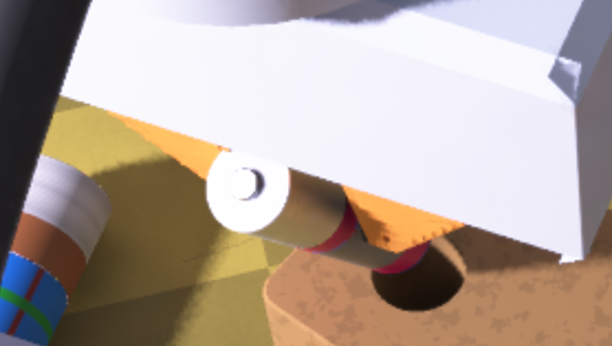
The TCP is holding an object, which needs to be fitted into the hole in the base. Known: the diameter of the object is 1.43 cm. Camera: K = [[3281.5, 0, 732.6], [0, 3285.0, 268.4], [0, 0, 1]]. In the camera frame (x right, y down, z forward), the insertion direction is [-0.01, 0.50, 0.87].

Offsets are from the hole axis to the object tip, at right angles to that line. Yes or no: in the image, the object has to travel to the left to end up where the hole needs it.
No

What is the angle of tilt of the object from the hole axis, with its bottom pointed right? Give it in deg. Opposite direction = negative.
+25

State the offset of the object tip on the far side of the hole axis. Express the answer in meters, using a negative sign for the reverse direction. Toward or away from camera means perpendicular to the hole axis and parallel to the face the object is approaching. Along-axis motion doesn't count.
+0.0025

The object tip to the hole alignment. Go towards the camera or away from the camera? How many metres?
towards, 0.0025 m

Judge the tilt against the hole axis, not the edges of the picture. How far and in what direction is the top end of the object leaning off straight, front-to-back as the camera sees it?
18° toward the camera

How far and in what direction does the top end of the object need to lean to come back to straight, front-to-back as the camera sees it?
18° away from the camera

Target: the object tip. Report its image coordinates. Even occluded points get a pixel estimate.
(394, 231)

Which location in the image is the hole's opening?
(418, 270)

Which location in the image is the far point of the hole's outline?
(412, 230)

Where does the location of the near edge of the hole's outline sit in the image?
(424, 311)

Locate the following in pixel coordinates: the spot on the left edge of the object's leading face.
(356, 240)

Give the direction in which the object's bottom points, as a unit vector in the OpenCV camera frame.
[0.35, 0.13, 0.93]

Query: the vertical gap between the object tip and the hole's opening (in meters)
0.0096 m

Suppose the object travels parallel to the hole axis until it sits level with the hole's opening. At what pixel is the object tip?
(399, 260)

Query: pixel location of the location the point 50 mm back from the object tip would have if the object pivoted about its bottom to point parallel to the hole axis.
(369, 62)
